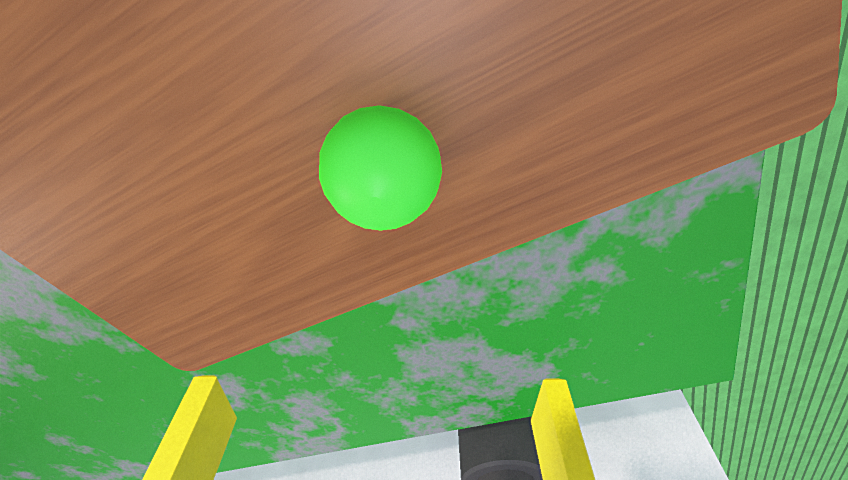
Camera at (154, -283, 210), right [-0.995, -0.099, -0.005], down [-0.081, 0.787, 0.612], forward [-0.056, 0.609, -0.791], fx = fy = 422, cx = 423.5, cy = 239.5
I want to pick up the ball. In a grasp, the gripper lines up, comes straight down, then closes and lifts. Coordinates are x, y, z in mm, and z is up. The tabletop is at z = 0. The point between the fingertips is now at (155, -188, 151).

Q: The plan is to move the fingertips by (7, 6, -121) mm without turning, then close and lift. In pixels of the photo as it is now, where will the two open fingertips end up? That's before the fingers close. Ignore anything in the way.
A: (308, 175) and (466, 176)

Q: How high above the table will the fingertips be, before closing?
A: 31 mm

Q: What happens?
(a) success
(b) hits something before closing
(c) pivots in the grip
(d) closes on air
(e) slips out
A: a

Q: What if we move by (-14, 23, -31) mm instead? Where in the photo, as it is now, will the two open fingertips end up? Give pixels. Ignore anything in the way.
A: (318, 352) and (540, 354)

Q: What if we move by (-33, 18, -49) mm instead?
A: (377, 308) and (583, 310)

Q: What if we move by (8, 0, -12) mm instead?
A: (213, 351) and (495, 354)
